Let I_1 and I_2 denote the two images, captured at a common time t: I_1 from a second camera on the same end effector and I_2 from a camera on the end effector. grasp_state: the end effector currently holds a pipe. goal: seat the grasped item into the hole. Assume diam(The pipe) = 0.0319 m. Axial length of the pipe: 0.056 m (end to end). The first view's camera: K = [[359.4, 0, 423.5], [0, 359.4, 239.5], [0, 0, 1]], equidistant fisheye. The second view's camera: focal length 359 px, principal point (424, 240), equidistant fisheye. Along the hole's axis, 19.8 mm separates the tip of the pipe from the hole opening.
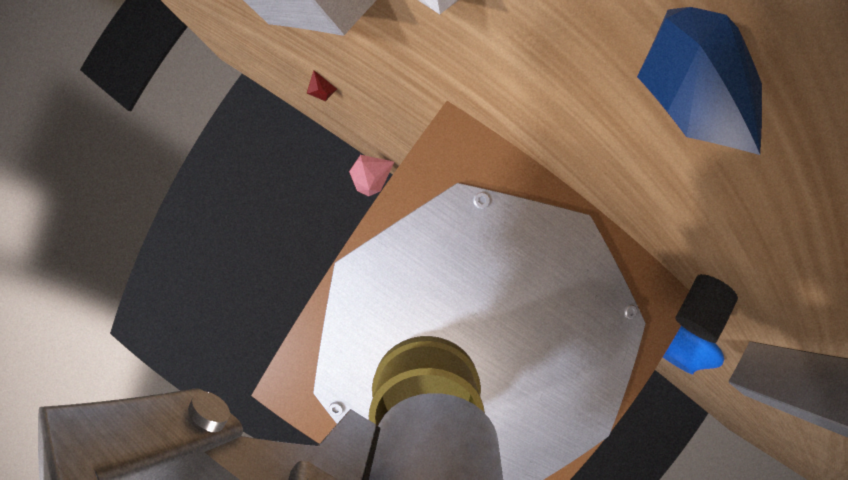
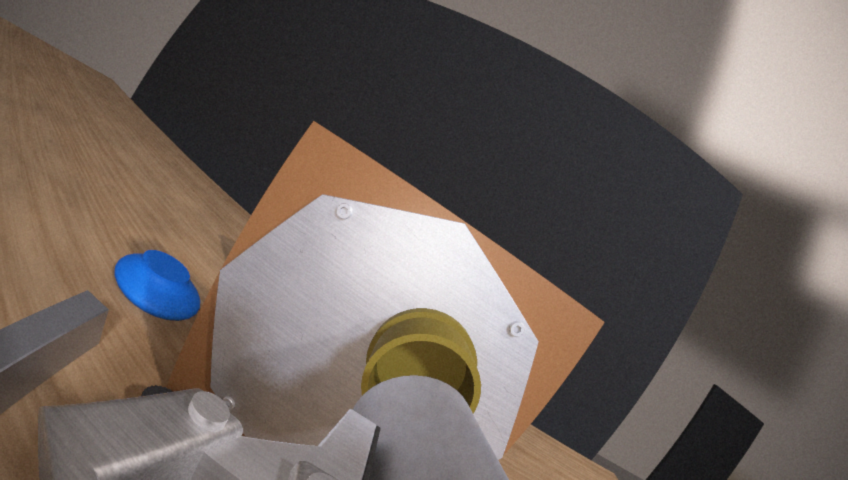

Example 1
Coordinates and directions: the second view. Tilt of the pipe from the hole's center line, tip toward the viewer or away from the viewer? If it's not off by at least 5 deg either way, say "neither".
neither

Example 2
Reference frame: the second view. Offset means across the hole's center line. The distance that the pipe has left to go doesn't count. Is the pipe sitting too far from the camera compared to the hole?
Yes

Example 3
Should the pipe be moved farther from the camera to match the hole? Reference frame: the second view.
No

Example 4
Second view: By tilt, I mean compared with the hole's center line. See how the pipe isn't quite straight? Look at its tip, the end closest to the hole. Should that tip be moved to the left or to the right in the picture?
Right

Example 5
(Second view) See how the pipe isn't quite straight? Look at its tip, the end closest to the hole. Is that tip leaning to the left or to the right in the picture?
Left
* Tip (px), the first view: (436, 447)
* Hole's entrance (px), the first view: (426, 421)
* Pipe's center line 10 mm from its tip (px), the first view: (432, 468)
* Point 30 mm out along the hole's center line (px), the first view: (427, 478)
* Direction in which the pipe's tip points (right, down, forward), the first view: [0.12, 0.02, 0.99]
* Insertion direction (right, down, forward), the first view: [0.00, 0.00, 1.00]
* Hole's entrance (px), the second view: (421, 390)
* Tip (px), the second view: (411, 431)
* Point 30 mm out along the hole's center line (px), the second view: (420, 442)
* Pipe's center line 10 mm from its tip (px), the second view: (415, 452)
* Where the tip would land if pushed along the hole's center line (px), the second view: (413, 399)
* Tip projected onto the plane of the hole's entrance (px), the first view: (434, 413)
